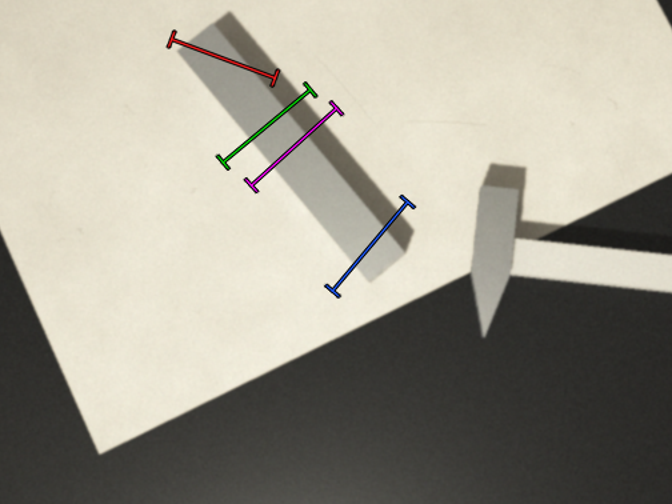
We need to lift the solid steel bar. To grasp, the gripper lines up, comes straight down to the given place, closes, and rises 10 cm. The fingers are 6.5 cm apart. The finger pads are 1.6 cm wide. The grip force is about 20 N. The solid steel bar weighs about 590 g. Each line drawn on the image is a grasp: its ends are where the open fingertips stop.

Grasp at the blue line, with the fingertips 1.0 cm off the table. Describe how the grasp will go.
It swings in the fingers, since they grip too far from its center of mass.
